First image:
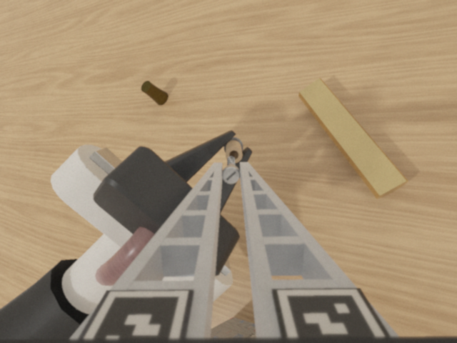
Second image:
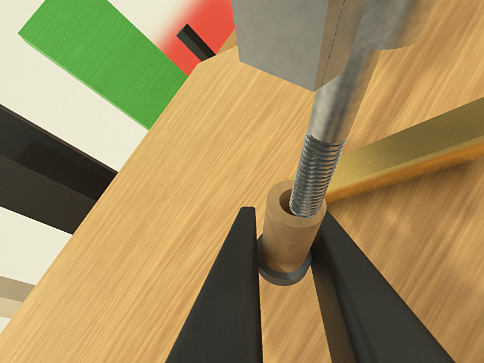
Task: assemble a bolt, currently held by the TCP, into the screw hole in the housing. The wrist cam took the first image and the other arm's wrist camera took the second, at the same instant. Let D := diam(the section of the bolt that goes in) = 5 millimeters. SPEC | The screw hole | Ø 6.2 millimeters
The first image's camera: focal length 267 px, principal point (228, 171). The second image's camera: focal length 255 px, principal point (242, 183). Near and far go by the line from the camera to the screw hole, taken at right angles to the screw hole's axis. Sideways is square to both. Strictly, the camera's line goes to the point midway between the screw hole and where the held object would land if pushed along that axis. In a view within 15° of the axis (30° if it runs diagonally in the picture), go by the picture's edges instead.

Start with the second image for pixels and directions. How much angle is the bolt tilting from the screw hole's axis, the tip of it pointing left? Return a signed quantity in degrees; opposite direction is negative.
0

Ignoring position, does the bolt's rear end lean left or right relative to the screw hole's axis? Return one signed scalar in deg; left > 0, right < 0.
0

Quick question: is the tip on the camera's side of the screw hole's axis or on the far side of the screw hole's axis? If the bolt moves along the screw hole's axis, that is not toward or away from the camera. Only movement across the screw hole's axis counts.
camera's side

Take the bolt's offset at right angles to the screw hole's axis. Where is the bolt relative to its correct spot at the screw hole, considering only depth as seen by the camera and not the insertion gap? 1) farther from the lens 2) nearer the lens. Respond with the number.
2

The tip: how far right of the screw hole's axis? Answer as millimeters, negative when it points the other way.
+1.4

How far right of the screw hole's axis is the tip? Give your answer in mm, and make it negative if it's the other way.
+1.4

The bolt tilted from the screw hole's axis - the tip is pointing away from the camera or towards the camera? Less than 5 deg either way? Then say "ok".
ok

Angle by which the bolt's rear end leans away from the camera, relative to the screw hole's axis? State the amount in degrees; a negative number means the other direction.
0
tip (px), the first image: (231, 159)
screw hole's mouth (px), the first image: (233, 155)
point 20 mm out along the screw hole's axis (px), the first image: (234, 164)
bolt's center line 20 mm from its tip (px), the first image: (231, 169)
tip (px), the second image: (303, 206)
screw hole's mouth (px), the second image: (296, 201)
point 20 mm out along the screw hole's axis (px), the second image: (322, 103)
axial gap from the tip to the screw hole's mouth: 2.7 mm
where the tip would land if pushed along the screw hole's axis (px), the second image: (300, 215)
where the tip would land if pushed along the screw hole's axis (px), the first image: (230, 158)
